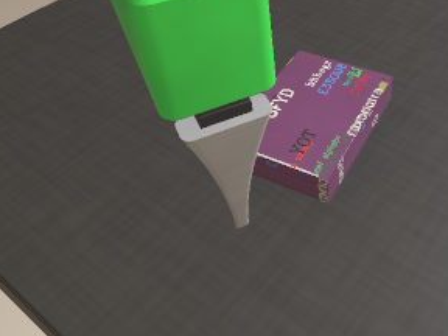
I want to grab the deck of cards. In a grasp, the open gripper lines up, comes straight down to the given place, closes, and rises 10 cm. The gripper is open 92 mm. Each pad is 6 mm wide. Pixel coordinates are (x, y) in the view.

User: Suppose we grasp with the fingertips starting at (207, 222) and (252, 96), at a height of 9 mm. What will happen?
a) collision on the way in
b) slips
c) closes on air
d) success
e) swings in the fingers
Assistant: b
